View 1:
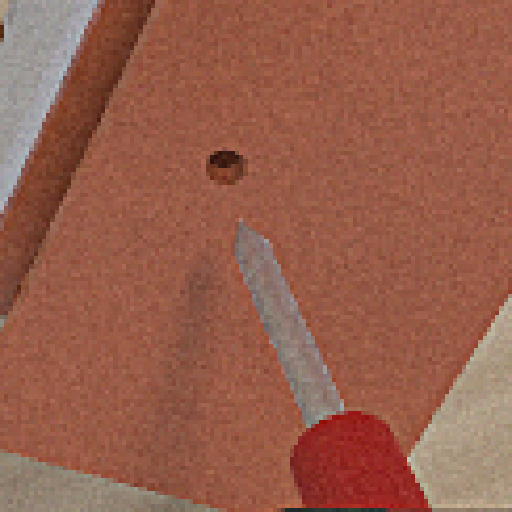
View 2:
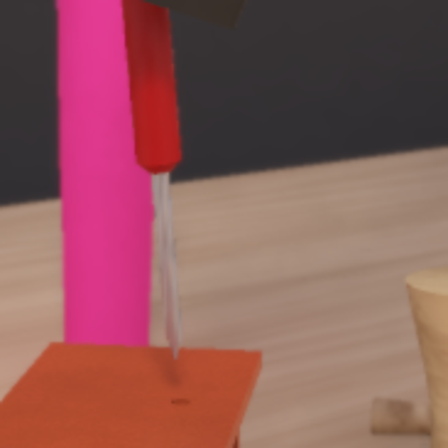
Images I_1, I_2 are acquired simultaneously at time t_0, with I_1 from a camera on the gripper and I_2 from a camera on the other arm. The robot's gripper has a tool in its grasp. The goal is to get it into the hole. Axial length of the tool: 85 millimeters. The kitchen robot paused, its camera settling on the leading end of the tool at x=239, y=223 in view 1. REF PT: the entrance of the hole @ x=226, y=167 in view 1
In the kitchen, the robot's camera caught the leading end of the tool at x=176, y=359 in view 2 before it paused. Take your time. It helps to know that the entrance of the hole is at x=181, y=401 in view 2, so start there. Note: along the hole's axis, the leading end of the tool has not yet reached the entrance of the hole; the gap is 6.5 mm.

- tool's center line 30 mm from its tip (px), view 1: x=336, y=440
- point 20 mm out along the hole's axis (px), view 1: x=250, y=302
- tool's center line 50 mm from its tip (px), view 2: x=148, y=43
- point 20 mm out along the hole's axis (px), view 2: x=182, y=276
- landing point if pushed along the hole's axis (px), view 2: x=175, y=399
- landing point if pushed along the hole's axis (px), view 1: x=232, y=182
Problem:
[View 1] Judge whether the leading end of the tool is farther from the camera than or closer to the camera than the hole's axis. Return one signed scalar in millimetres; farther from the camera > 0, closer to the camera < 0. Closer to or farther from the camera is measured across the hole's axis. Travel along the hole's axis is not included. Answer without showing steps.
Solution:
1.4
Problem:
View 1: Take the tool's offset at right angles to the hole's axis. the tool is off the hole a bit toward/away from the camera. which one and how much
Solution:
away, 1.4 mm
